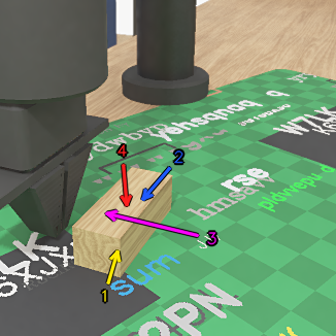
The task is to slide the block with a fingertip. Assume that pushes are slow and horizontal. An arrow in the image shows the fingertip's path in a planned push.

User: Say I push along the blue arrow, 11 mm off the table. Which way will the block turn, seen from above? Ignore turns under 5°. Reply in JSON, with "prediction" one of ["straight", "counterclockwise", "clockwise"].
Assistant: {"prediction": "straight"}
